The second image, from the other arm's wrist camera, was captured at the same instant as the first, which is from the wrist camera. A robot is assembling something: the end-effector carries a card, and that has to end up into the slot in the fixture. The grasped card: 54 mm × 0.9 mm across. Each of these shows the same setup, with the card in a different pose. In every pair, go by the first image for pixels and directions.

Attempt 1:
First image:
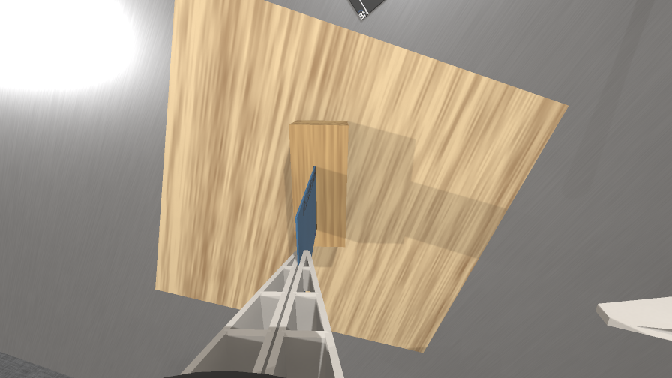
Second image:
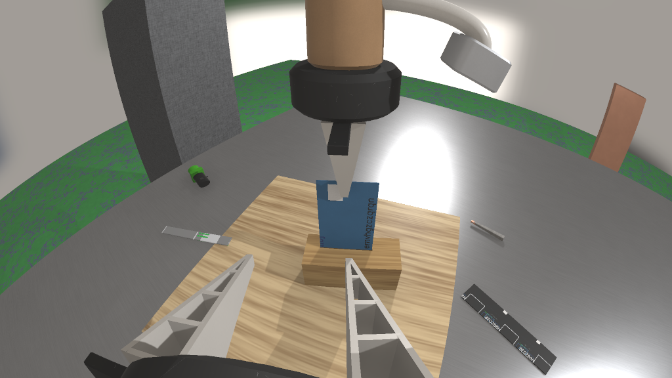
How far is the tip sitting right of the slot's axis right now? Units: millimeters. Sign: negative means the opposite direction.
0
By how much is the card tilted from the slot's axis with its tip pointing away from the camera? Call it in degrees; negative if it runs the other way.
0
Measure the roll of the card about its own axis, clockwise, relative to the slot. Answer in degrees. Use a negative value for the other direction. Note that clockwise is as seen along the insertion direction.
0
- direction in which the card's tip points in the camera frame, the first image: [0.01, -0.34, 0.94]

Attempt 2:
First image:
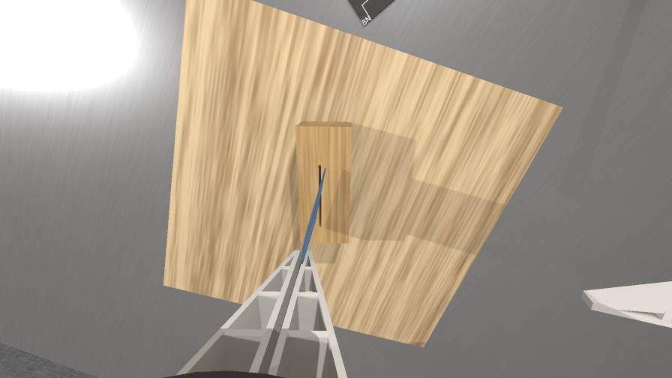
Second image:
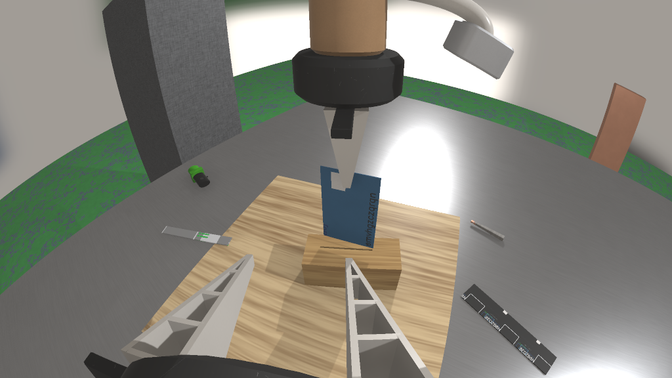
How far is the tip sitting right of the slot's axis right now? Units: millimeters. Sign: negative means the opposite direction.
-3
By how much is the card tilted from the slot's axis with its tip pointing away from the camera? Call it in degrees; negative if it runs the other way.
0
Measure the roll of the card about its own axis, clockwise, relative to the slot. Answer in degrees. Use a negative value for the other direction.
16
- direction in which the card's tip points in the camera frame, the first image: [0.01, -0.34, 0.94]
